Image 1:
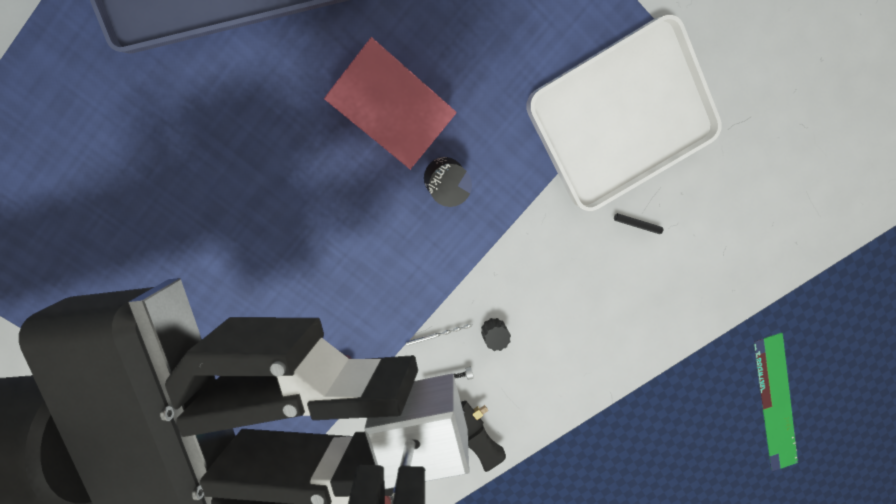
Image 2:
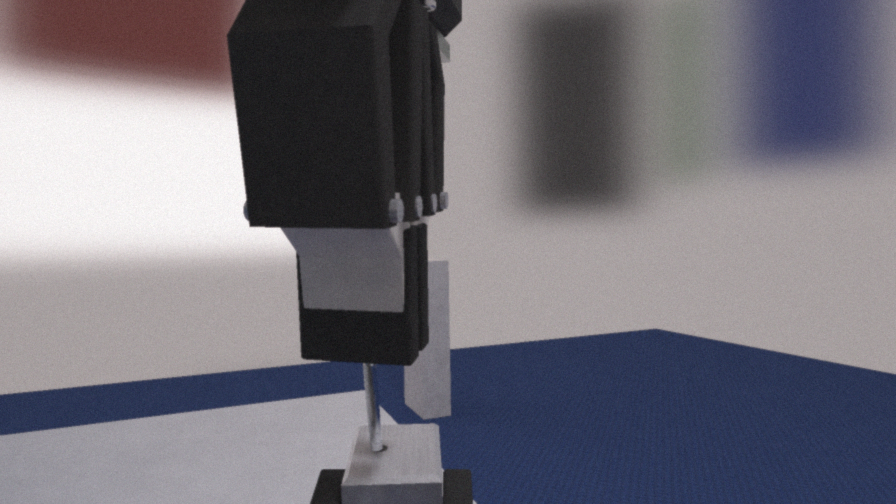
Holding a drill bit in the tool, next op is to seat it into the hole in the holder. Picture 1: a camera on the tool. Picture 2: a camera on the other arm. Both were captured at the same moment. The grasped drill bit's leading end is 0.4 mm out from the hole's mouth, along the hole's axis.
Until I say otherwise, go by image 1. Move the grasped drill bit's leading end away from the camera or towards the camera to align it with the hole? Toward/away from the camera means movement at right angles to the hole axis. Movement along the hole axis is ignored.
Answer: Away

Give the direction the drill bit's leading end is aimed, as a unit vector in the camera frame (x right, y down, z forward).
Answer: [0.08, -0.27, 0.96]

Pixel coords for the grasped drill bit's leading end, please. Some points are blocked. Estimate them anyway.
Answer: (410,443)

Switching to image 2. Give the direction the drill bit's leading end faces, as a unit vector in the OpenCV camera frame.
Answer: [0.04, 0.98, 0.20]

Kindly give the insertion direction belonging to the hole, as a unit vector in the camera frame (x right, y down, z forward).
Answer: [0.01, 0.99, 0.14]

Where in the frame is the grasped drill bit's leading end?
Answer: (376,448)

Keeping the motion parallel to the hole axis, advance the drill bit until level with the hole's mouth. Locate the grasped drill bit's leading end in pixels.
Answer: (376,450)

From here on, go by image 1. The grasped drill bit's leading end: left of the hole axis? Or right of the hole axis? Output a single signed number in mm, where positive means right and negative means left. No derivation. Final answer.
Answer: -1.3

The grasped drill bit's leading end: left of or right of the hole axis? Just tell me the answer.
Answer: Left

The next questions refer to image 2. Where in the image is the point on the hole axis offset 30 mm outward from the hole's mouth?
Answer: (377,334)

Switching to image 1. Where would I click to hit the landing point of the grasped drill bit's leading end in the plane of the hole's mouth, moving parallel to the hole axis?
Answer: (410,442)

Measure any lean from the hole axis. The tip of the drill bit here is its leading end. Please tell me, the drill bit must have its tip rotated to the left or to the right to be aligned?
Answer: To the left.

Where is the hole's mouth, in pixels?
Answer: (414,444)

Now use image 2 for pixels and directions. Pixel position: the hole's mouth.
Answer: (380,448)

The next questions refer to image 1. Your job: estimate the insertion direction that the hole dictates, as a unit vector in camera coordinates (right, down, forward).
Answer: [0.01, -0.30, 0.95]

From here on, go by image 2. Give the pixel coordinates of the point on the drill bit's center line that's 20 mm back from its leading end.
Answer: (370,375)

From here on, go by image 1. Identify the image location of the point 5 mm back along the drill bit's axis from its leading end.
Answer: (407,453)

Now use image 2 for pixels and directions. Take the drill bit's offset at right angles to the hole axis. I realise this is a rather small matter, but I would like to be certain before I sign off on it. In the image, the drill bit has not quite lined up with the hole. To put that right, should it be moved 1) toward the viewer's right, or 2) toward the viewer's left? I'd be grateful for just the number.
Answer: 1
